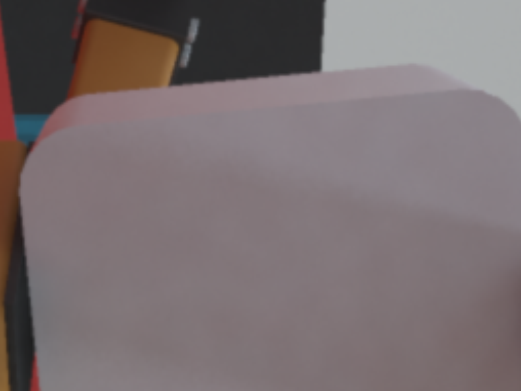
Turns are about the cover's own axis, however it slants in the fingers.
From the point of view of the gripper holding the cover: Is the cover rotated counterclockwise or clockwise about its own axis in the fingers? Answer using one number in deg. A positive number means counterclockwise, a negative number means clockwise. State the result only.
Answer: 5.5
